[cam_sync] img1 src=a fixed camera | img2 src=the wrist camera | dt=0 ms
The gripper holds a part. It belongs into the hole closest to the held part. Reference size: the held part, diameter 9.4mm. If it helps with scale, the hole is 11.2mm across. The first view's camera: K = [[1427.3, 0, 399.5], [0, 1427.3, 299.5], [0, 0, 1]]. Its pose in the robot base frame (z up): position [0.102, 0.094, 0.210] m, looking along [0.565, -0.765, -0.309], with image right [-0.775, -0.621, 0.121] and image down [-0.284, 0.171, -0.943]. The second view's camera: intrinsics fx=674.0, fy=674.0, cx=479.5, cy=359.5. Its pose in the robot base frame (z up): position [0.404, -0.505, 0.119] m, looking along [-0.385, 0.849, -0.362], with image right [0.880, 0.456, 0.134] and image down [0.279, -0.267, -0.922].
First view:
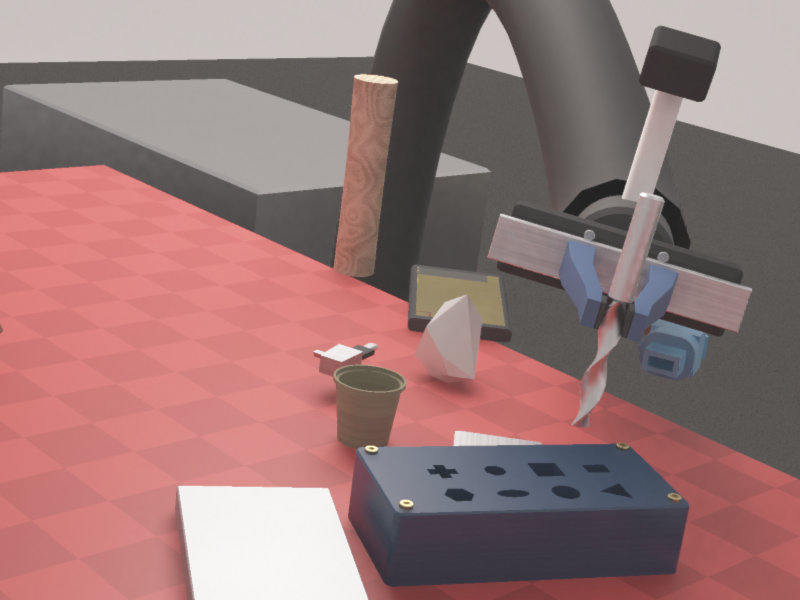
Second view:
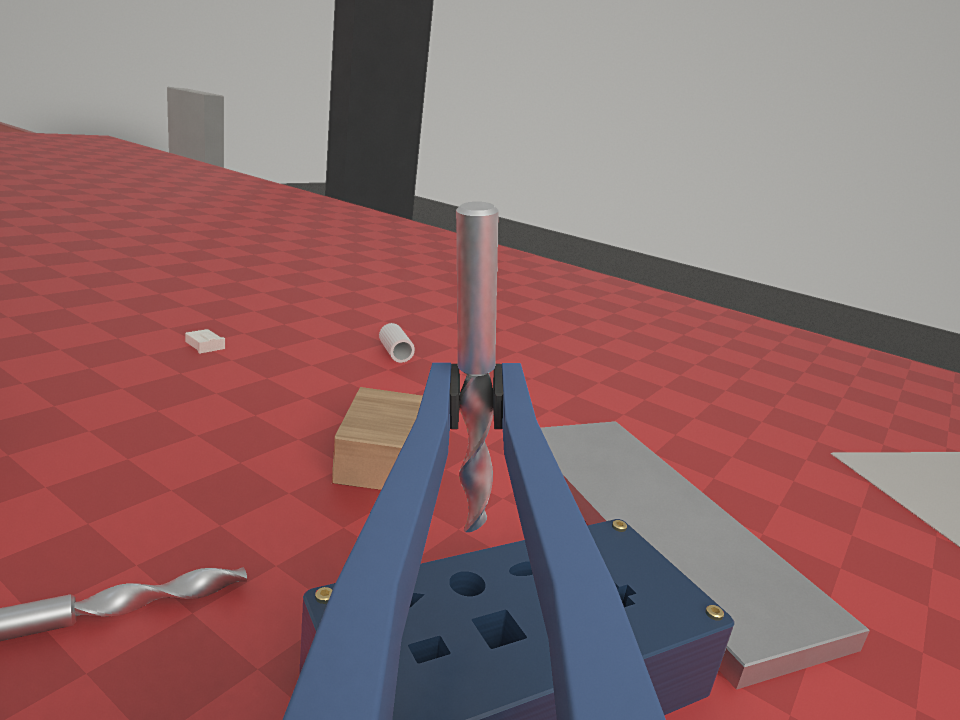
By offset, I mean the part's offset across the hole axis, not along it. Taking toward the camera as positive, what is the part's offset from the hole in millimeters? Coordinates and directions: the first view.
-5.4 mm
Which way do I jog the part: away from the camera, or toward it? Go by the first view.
toward
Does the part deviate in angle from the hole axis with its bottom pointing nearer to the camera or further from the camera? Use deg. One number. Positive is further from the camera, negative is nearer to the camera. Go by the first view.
-6.6
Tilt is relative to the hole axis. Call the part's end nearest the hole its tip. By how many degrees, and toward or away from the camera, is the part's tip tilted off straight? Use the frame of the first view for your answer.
6.6 degrees, toward the camera.
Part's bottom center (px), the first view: (580, 425)
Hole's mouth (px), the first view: (566, 492)
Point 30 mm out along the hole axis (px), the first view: (578, 420)
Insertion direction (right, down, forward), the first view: [-0.12, 0.94, 0.31]
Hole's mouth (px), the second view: (467, 583)
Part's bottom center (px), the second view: (475, 523)
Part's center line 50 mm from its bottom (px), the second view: (476, 369)
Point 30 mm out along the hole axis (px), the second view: (480, 500)
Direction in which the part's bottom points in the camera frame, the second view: [-0.01, 0.88, 0.47]
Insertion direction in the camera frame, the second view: [-0.13, 0.92, 0.36]
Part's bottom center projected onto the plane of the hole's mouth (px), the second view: (464, 595)
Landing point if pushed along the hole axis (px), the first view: (569, 486)
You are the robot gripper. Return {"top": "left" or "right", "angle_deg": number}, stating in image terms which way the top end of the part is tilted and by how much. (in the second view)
{"top": "left", "angle_deg": 6.6}
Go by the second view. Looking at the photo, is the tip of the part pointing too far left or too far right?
It's pointing too far right.
